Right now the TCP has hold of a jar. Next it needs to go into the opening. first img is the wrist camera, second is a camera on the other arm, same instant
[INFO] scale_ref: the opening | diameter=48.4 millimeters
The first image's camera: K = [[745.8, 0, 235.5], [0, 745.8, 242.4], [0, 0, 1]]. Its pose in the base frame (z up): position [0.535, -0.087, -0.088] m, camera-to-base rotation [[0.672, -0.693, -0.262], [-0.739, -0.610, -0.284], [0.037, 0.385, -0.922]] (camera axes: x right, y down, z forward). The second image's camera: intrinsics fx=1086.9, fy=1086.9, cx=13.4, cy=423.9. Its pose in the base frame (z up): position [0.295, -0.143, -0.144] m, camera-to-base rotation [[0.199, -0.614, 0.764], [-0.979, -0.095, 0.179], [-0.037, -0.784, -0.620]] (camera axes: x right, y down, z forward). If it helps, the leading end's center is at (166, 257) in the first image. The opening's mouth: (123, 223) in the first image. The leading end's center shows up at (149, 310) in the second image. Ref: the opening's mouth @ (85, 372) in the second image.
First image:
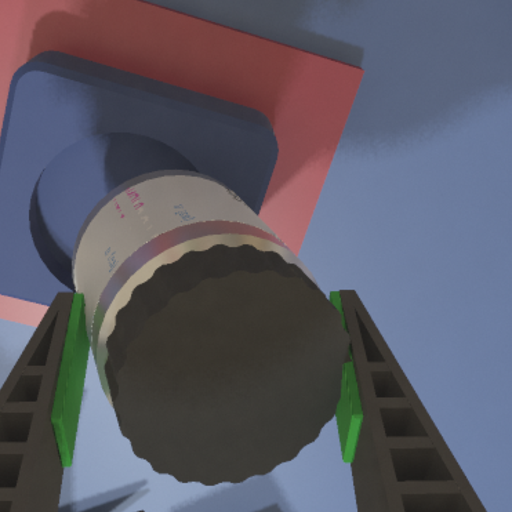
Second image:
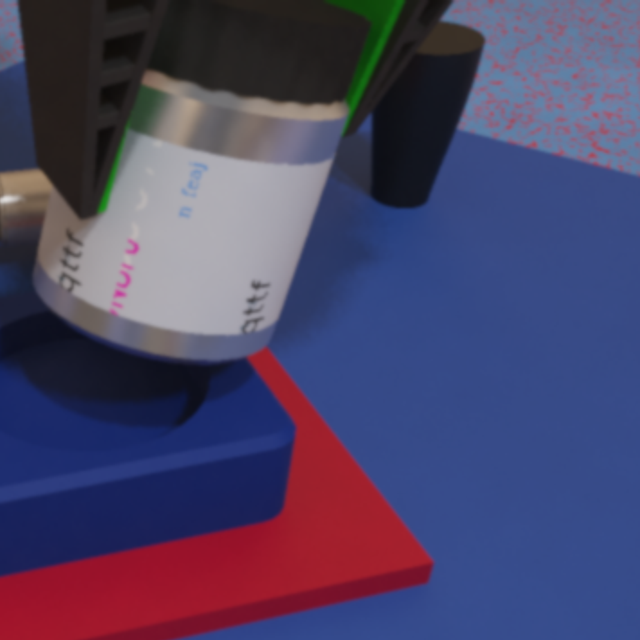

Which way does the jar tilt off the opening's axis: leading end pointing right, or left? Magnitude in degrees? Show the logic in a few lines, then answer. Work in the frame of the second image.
Leading end at (149, 310)
50 mm back along its center line: (224, 43)
If it were straight, that would be at (162, 49)
The difference has a component of 64.9 px right
At about 6.11 px/mm, that's 64.9 / 6.11 = 10.6 mm
Its back end leans asin(10.6 / 50) = 12° that way, so its leading end points left
Answer: 12° left
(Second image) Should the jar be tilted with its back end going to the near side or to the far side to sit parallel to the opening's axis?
near side
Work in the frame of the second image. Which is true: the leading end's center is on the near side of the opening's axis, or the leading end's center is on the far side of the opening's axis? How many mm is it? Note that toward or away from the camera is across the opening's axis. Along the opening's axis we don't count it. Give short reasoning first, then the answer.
The second image: leading end at (149, 310), opening at (85, 372)
The first image: leading end at (166, 257), opening at (123, 223)
Let g be the gap along the axis, d the offset away from the second image's camera, and s the offset to the right in the second image
s ≈ 12.0 mm
In the second image it looks 11.9 mm out along the axis: 0.81 g + 0.58 d - 0.02 s = 11.9
In the first image it looks 5.3 mm out along the axis: 0.37 g - 0.88 d + 0.29 s = 5.3
Solving: g = 12.7 mm, d = 3.3 mm
Answer: 3.3 mm to the far side
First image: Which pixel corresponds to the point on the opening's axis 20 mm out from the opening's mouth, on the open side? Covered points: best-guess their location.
(114, 254)
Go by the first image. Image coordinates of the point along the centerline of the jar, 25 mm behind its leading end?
(191, 301)
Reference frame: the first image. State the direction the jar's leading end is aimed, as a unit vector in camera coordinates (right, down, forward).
[-0.30, -0.36, 0.88]
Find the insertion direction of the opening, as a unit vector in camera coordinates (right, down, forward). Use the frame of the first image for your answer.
[-0.04, -0.38, 0.92]
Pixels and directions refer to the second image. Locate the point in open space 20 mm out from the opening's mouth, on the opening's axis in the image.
(86, 285)
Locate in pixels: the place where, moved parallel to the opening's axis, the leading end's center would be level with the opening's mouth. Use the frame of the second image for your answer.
(147, 364)
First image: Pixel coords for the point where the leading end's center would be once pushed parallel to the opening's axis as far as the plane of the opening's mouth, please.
(169, 238)
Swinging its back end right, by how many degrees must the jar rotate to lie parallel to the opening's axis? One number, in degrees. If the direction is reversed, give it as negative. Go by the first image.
-15
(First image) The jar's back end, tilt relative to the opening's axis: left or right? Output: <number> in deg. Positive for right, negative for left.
15
